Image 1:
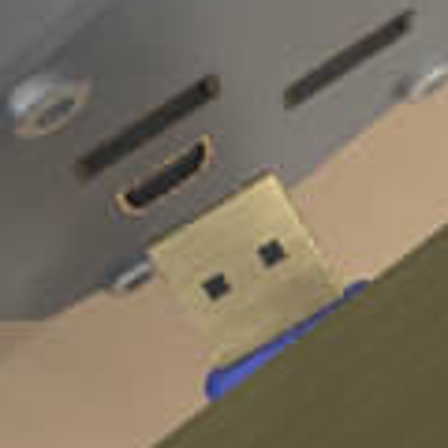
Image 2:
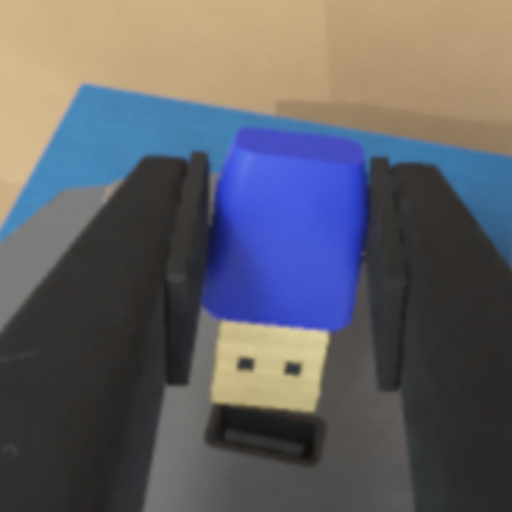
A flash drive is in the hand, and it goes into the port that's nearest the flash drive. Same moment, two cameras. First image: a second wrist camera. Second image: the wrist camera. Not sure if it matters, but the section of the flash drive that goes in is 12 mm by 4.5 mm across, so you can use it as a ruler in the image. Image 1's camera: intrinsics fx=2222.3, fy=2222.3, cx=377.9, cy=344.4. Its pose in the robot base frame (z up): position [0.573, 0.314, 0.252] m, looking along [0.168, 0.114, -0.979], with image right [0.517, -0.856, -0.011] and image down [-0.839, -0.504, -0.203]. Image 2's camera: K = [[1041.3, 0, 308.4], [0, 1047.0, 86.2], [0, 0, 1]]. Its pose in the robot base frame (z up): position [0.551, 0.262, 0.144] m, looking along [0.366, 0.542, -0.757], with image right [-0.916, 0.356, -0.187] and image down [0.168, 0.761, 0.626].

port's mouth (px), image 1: [147, 127]
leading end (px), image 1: [208, 207]
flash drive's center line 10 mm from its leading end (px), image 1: [272, 310]
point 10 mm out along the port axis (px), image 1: [214, 223]
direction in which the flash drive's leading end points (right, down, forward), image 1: [-0.52, -0.84, -0.17]
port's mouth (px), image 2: [265, 432]
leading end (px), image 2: [263, 395]
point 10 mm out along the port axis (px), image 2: [268, 383]
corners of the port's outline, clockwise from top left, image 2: [220, 404], [319, 424], [312, 460], [210, 439]
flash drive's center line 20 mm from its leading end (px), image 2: [286, 243]
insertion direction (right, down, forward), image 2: [-0.06, 0.76, 0.64]
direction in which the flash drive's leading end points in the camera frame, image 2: [-0.14, 0.93, 0.35]
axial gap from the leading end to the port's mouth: 9 mm
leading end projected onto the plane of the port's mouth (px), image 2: [261, 437]
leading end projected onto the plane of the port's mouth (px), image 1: [149, 122]
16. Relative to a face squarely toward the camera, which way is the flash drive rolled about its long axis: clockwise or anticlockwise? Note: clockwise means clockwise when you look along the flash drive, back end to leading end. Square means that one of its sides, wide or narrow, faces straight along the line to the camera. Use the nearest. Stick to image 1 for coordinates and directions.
anticlockwise
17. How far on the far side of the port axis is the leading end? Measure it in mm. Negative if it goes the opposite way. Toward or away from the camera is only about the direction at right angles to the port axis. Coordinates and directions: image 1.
-1
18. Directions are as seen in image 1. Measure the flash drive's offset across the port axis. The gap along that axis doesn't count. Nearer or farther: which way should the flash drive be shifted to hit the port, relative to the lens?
Farther
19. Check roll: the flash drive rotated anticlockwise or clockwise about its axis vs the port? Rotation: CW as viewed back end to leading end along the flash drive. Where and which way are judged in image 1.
anticlockwise
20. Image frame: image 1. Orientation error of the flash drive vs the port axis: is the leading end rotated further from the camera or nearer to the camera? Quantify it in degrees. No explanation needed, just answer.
20 degrees nearer
